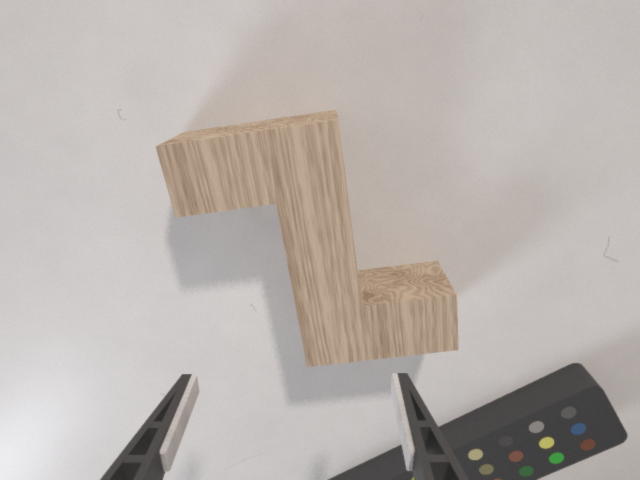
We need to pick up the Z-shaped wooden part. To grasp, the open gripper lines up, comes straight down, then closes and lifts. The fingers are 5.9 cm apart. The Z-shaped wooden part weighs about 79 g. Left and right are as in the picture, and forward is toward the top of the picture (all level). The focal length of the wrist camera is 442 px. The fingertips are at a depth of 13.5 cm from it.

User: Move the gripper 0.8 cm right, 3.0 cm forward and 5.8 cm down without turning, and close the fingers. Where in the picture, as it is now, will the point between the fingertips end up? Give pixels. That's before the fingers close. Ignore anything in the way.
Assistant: (320, 224)

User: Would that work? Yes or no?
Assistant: Yes
